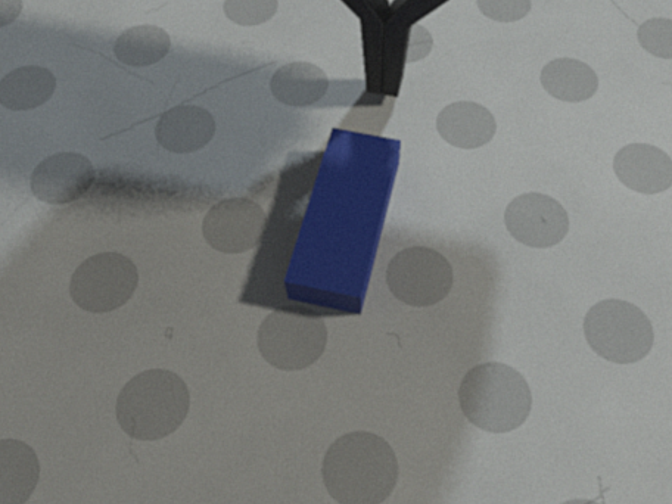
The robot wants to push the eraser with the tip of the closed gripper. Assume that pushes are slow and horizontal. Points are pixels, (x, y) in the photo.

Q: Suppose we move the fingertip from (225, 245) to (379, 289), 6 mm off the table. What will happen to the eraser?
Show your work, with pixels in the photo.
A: In the photo, it goes mostly right.
The center of mass is at (346, 217).
The push's line passes below the center of mass.
Pushing right, below the center of mass, turns it counterclockwise.
Answer: It slides, and turns counterclockwise by about 50° (seen from above).
